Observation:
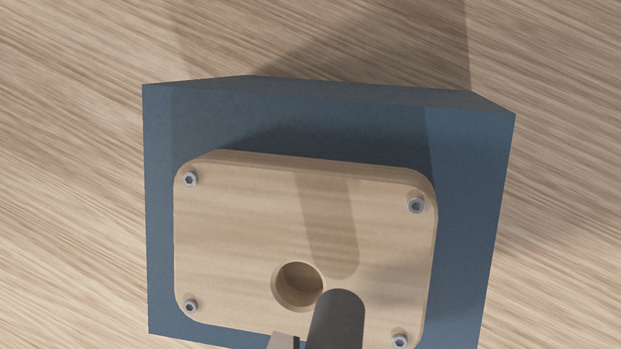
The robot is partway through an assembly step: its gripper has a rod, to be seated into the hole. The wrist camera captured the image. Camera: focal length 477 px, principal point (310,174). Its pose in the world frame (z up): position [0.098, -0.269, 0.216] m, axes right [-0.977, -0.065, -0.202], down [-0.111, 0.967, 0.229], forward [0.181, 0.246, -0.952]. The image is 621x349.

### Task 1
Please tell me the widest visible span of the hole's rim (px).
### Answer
50
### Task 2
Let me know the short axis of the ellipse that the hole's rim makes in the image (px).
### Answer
44
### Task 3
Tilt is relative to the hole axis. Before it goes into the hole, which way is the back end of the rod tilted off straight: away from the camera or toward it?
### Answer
The back end is tilted 5° away from the camera.
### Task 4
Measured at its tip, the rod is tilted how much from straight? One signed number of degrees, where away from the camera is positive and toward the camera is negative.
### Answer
-5°
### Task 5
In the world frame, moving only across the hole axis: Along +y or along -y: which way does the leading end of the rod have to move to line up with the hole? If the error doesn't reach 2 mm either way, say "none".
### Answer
none
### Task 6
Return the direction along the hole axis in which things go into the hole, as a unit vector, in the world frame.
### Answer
[0.00, 0.00, -1.00]
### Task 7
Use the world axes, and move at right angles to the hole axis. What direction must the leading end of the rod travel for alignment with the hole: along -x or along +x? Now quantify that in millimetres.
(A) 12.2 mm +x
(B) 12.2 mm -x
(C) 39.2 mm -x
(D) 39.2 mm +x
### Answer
A
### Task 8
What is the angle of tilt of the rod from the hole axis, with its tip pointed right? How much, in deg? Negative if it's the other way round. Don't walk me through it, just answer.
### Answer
-4
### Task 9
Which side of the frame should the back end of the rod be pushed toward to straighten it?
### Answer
Left
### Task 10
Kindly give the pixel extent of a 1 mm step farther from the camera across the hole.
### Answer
3.4
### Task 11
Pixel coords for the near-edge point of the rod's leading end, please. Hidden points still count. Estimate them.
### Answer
(348,290)
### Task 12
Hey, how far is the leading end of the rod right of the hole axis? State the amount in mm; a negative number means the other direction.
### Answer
11.9
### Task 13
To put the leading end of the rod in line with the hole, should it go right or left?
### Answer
left
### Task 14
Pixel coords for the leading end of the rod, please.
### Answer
(340,309)
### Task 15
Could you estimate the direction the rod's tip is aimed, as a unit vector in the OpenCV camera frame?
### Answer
[0.16, -0.33, 0.93]
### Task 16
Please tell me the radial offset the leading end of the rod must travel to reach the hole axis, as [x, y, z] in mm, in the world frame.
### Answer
[12.2, -0.7, 0.0]
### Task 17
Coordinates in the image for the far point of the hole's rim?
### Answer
(290,306)
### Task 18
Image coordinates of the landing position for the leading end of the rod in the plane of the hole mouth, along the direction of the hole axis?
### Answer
(344,296)
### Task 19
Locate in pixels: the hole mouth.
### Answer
(298,286)
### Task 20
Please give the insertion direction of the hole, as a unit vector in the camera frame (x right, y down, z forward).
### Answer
[0.20, -0.23, 0.95]
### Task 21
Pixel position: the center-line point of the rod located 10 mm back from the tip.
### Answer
(335,336)
